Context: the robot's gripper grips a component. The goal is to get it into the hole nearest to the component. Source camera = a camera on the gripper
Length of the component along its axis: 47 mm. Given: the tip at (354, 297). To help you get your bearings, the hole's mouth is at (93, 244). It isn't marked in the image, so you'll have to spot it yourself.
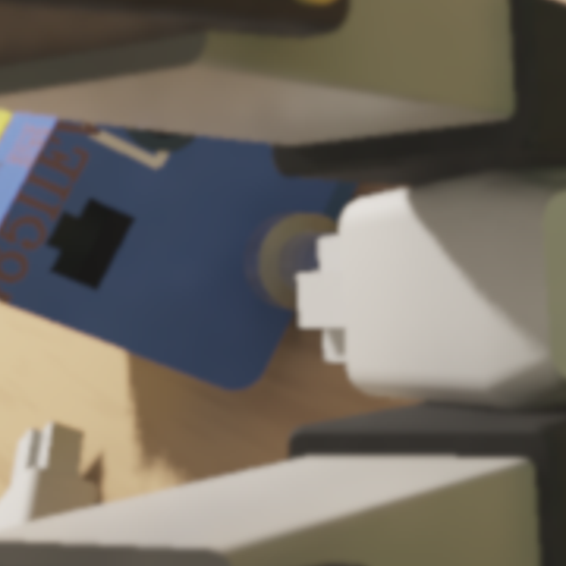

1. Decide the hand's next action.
Swing the component's tail end 10° down in the image, pivoting on its tip. Twist it 27° clockwise, as seen from its tail end. Shift the component 5.6 mm left and 3.9 mm down in the image. Then guide it straight in.

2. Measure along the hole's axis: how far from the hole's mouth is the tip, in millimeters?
Hard to tell when looking along the axis: roughly 78 to 100 mm. A look from the side would settle it.
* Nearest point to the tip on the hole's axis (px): (299, 345)
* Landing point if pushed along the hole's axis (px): (131, 215)
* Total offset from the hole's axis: 6.8 mm
